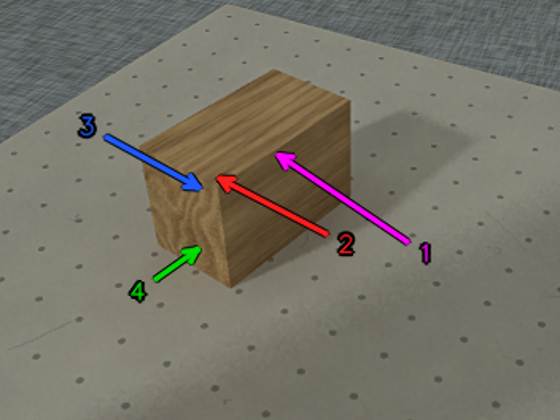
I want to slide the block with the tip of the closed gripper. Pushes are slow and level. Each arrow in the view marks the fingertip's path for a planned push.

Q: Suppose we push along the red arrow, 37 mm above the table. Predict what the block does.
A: It slides, and turns clockwise by about 20° (seen from above).
